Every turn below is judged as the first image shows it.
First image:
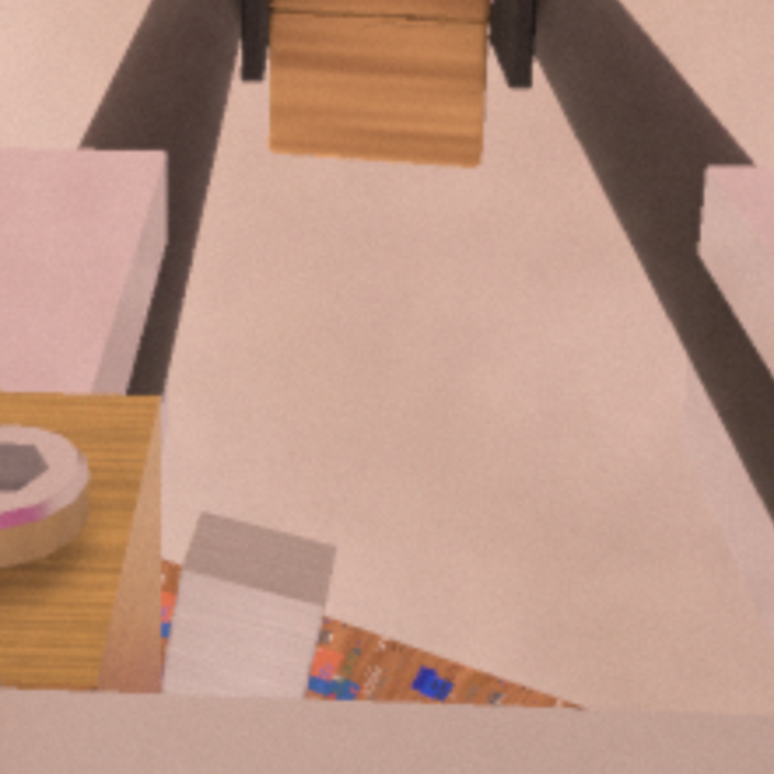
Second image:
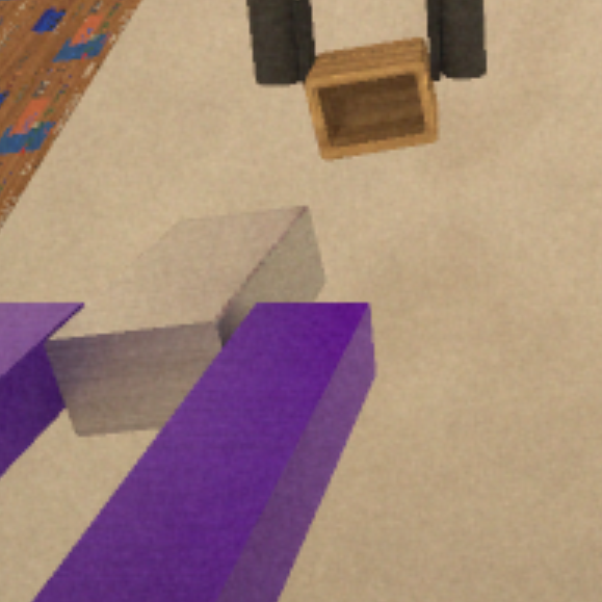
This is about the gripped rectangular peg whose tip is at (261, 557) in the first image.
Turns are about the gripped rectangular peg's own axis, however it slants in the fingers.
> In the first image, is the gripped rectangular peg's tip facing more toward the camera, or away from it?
Toward

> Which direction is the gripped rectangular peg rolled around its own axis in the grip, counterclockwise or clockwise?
Clockwise

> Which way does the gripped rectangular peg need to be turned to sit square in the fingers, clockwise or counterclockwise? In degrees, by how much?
Counterclockwise, 7 degrees
